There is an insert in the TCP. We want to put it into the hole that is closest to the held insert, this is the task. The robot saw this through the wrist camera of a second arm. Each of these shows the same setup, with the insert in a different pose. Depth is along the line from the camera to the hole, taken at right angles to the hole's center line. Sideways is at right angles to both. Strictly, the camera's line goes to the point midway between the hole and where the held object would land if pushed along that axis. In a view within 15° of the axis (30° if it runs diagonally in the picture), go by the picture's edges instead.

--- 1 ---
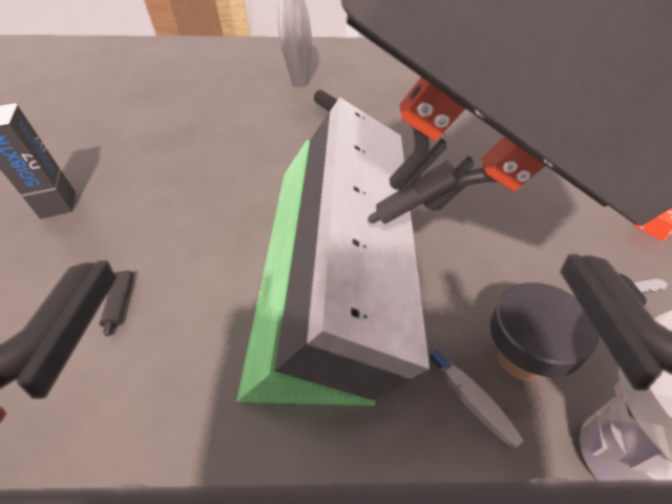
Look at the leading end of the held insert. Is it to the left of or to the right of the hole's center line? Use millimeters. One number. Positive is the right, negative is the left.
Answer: -3
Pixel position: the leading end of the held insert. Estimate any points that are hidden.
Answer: [368, 221]
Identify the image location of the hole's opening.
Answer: [356, 242]

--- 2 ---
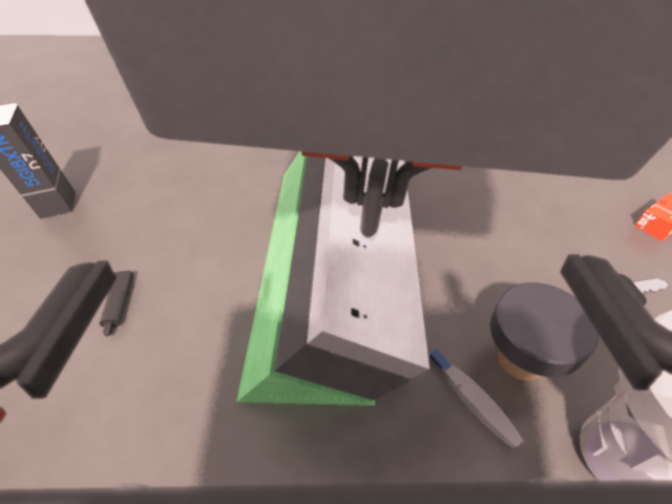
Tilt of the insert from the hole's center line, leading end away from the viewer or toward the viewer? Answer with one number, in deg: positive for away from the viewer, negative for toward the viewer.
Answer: 26
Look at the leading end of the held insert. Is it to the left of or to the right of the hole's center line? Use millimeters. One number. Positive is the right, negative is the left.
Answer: 2
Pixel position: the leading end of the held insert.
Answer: [367, 236]
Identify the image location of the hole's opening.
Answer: [356, 242]

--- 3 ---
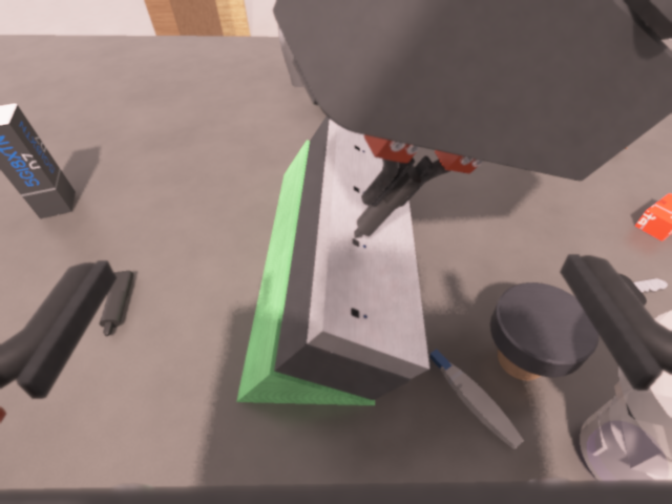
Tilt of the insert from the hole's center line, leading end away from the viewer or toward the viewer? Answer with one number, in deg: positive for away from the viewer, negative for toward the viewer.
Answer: 1
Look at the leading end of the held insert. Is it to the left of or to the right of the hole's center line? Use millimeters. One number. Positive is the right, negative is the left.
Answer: -2
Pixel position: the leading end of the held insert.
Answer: [355, 236]
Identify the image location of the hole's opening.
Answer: [356, 242]

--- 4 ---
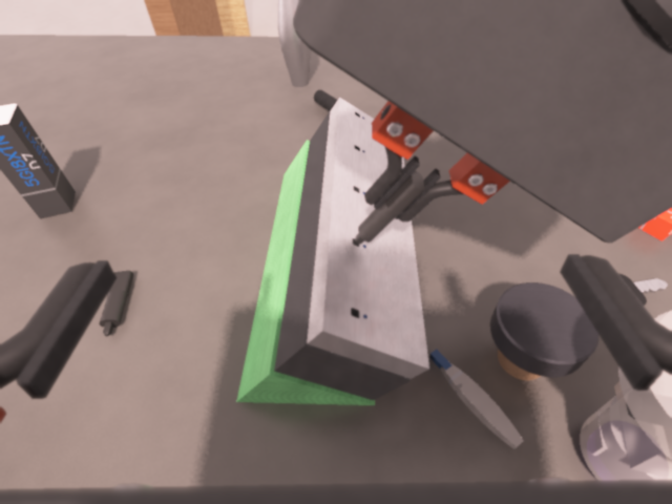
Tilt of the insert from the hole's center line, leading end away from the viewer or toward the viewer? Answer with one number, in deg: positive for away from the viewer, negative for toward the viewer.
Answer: 0
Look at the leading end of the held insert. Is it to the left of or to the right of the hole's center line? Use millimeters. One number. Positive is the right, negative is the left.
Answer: 0
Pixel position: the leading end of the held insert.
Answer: [356, 242]
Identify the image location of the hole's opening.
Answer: [356, 242]

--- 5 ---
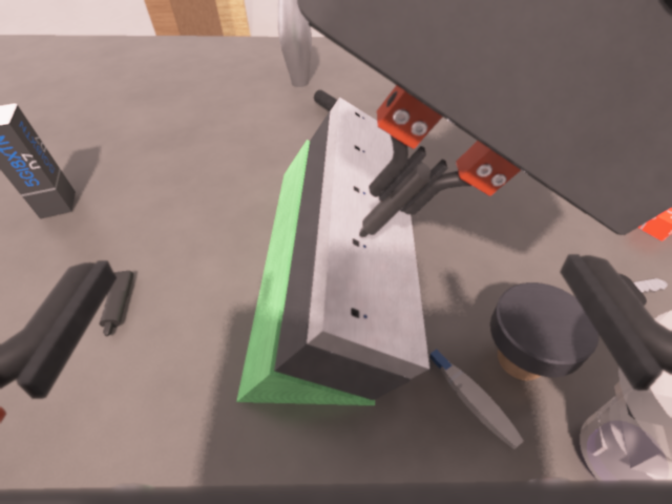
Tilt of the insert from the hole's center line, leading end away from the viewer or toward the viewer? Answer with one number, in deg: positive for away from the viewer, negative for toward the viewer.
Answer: 1
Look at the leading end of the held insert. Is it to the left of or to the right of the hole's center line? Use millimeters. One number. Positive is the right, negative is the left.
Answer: -1
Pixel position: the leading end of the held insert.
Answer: [360, 235]
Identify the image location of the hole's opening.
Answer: [356, 242]

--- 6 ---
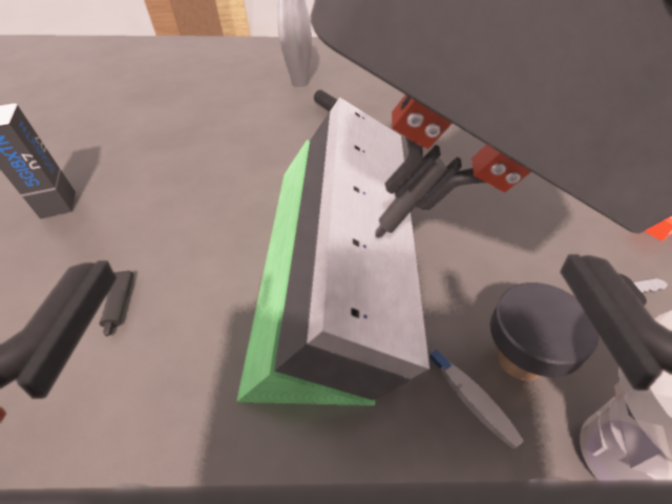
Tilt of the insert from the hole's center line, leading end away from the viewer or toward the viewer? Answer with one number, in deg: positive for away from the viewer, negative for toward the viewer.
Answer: -8
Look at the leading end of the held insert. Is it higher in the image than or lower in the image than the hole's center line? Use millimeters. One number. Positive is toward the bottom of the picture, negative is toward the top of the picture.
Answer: 5
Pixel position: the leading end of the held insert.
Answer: [376, 236]
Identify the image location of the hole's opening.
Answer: [356, 242]

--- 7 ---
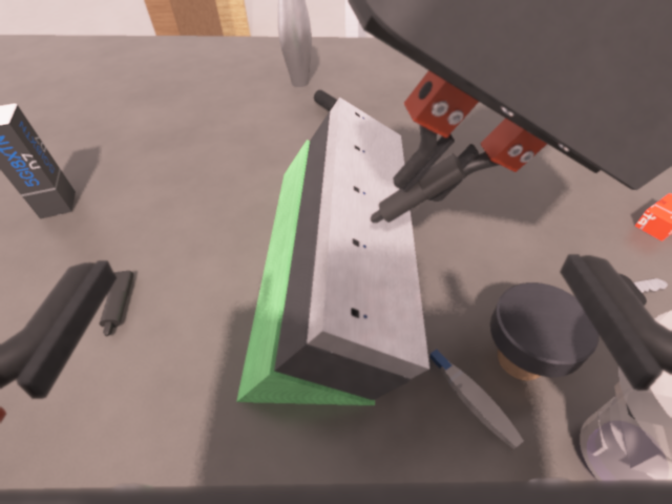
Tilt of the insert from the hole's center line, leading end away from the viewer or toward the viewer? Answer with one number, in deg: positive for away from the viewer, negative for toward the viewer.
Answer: -9
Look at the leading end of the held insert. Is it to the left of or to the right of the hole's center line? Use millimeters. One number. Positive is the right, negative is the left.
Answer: -2
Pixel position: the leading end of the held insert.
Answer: [371, 220]
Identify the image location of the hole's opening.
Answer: [356, 242]

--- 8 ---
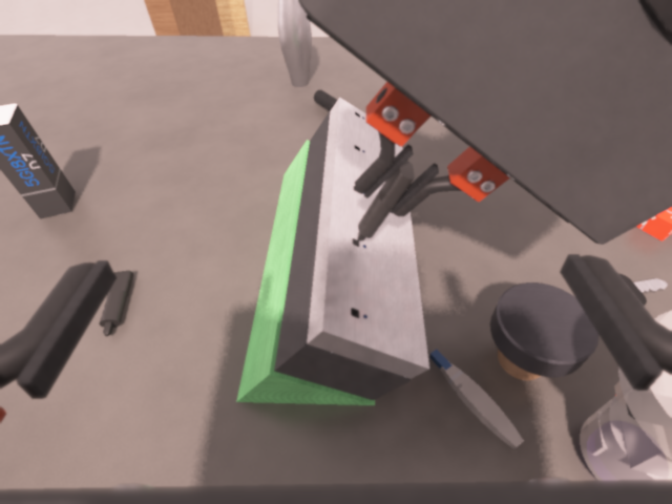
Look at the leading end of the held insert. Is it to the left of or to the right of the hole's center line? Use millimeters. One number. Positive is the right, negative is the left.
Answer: 0
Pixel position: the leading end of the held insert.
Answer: [359, 239]
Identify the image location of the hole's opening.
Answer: [356, 242]
